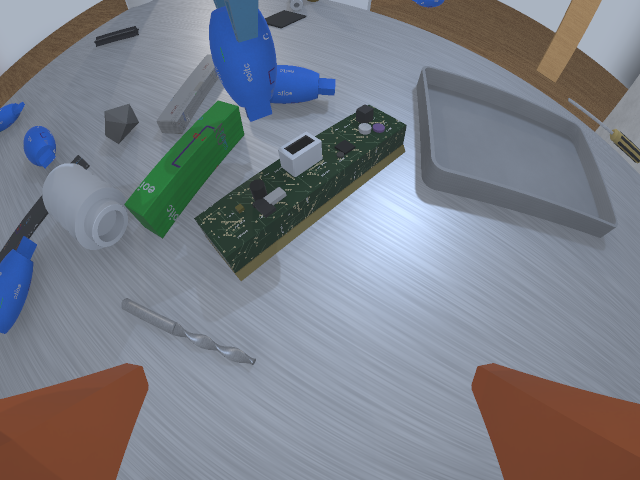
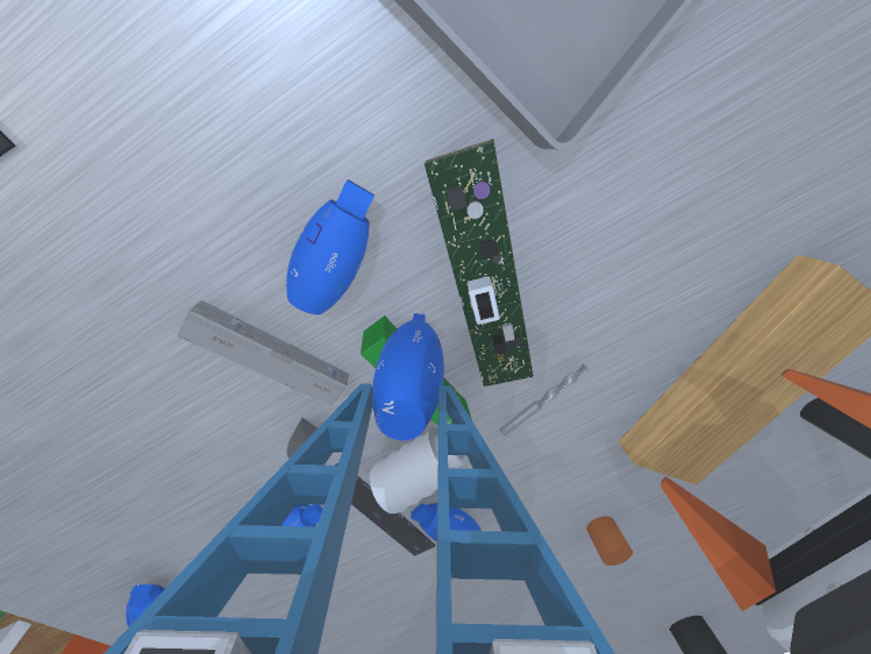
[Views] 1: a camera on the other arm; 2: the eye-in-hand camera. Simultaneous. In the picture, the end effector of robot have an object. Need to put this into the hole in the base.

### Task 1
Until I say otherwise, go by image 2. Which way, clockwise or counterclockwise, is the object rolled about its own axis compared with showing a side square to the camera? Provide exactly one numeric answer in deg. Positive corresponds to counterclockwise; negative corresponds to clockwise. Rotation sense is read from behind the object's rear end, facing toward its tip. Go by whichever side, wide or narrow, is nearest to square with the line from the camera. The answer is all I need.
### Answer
10
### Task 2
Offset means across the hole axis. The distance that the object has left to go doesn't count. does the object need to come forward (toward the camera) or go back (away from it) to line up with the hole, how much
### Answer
forward, 6.8 mm
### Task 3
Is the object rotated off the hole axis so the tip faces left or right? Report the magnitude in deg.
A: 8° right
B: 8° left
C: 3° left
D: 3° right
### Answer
D
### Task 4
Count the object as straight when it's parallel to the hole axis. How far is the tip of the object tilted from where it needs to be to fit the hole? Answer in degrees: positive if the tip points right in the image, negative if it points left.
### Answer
+3°
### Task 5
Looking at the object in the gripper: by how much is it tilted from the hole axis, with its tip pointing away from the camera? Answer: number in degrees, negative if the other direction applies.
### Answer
-1
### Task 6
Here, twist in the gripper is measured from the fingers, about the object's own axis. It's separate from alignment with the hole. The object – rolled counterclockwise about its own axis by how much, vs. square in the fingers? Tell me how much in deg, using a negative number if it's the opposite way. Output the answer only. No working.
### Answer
0
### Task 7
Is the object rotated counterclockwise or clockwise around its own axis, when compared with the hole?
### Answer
Clockwise
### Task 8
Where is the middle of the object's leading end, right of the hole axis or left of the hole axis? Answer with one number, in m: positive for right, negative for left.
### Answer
-0.0325
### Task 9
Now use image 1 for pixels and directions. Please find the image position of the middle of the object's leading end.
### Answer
[259, 115]
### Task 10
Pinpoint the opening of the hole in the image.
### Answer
[299, 144]
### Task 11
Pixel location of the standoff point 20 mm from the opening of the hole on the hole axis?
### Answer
[295, 111]
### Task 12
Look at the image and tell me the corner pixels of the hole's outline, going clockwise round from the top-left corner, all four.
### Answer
[285, 148], [305, 135], [313, 140], [292, 153]
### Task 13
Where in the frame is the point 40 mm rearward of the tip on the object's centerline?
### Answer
[243, 50]
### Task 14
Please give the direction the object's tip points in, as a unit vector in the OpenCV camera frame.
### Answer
[0.11, 0.55, 0.83]
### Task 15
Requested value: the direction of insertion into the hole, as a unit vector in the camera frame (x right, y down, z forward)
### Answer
[0.08, 0.52, 0.85]
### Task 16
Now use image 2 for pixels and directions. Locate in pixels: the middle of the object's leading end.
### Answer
[420, 324]
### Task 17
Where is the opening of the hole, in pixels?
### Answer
[484, 306]
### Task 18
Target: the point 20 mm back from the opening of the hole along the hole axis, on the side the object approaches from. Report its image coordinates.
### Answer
[489, 326]
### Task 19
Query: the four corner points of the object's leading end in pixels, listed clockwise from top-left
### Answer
[414, 313], [425, 314], [425, 335], [414, 335]
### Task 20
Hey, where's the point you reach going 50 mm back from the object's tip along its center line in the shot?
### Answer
[406, 393]
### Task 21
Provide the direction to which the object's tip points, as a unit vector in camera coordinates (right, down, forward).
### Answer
[0.07, -0.52, 0.85]
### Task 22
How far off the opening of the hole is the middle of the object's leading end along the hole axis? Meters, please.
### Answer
0.0026 m
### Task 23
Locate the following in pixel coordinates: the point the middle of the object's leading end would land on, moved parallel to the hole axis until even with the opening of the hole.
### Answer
[420, 322]
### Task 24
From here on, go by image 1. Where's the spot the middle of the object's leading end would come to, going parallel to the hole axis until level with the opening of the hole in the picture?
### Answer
[260, 119]
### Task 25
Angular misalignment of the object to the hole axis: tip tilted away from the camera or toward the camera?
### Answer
Toward
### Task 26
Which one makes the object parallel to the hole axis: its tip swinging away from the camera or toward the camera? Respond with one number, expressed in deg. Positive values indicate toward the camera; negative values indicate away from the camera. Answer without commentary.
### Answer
-3
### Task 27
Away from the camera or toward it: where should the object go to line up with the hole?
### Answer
Toward it
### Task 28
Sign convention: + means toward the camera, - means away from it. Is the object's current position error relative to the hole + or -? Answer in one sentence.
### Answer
The error is -.
